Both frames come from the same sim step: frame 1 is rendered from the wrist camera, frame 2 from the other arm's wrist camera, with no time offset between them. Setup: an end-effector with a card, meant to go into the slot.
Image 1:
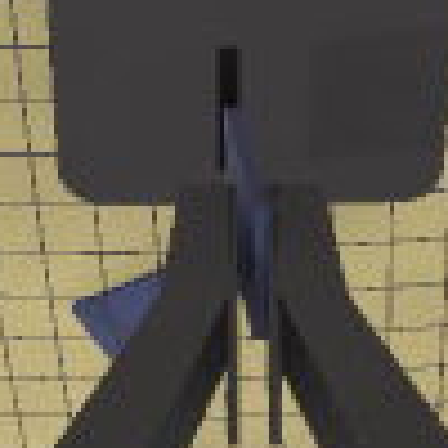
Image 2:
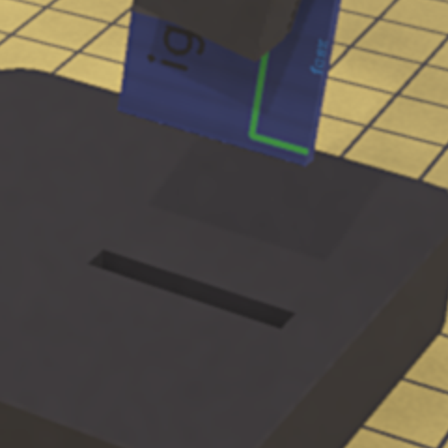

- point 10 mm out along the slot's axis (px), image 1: x=227, y=136
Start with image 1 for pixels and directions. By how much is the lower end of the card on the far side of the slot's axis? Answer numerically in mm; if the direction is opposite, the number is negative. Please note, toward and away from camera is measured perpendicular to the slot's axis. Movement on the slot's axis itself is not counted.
0.8
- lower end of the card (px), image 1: x=231, y=169
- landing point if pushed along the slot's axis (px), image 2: x=198, y=287
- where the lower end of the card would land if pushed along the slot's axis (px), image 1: x=232, y=114
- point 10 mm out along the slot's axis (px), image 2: x=196, y=216
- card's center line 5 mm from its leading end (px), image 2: x=219, y=95
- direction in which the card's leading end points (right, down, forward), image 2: [-0.07, 0.89, 0.46]
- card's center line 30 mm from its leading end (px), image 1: x=258, y=270
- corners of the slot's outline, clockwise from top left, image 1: x=216, y=47, x=239, y=47, x=239, y=171, x=217, y=171
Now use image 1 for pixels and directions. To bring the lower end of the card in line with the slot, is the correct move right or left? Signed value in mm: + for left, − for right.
0.8
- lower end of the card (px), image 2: x=213, y=136
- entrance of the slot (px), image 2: x=189, y=288
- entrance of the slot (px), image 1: x=227, y=111
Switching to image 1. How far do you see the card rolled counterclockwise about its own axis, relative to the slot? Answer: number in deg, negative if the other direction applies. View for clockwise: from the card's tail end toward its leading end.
0.0
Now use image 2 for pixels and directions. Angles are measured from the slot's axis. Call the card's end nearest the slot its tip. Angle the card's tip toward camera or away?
away
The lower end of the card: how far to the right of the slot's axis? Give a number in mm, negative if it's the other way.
1.1
